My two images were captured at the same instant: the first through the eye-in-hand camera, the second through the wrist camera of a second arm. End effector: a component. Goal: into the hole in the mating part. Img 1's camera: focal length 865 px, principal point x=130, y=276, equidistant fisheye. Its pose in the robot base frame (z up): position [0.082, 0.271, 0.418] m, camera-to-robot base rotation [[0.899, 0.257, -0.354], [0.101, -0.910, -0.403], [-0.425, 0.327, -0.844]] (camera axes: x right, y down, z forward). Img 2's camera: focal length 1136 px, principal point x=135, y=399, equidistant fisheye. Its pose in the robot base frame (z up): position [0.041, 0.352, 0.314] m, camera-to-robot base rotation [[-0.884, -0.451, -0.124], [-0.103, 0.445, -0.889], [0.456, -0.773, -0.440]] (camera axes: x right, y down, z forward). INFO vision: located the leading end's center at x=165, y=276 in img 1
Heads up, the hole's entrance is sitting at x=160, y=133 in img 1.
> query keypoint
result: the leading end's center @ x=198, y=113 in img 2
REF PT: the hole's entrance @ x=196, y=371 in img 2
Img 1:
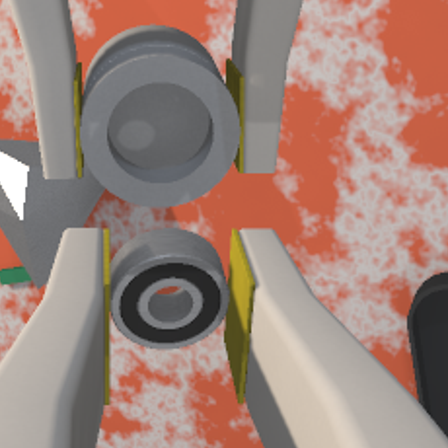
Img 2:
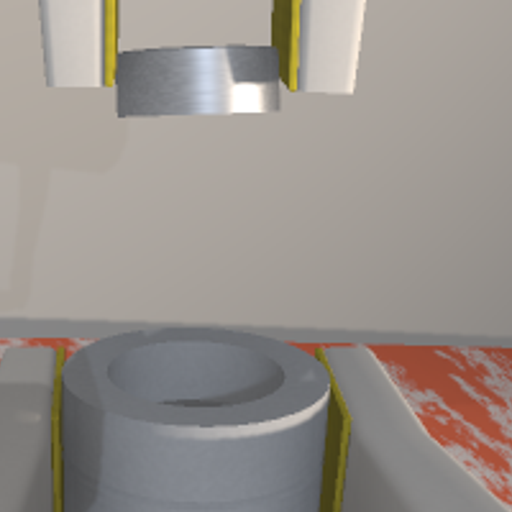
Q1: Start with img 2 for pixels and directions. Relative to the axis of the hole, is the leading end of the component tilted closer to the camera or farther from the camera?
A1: closer
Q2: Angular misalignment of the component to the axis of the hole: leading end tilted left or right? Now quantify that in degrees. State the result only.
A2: 3.7 degrees right
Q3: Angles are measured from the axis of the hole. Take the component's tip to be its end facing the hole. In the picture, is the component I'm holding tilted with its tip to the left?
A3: No
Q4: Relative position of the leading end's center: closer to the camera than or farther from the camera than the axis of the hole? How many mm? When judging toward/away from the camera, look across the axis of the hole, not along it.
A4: 17.5 mm farther
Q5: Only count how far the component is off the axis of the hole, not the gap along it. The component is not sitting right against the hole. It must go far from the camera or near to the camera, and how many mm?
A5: Near to the camera, by 17.5 mm.
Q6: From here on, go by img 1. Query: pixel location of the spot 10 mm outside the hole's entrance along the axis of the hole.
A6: x=163, y=150
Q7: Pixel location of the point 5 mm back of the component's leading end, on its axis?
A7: x=168, y=293
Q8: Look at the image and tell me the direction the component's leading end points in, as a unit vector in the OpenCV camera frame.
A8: [-0.08, -0.59, 0.80]
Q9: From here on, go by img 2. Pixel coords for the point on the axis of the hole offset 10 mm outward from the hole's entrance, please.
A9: x=198, y=293
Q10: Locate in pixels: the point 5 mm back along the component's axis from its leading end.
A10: x=197, y=75
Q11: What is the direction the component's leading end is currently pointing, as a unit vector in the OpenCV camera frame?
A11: [0.05, 0.97, 0.25]
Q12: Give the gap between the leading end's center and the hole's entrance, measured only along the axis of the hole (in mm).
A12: 28.7
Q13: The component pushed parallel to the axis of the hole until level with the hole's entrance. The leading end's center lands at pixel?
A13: x=193, y=324
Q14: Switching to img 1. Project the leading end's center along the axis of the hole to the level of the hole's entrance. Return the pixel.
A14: x=156, y=213
